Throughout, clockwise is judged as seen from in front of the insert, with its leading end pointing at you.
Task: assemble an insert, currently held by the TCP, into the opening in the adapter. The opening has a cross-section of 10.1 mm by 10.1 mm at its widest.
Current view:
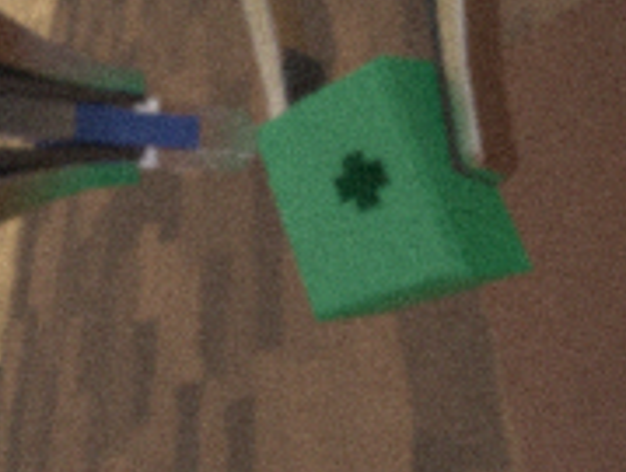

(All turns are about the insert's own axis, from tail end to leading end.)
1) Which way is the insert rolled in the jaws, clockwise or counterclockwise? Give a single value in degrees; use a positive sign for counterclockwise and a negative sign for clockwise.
-3.8
